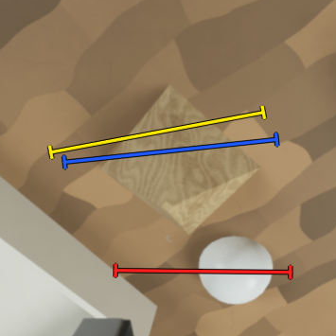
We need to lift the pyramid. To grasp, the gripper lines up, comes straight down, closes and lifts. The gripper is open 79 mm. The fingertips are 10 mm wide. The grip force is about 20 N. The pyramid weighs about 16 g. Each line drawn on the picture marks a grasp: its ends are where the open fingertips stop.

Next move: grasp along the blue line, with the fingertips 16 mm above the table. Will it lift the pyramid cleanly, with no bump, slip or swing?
No.
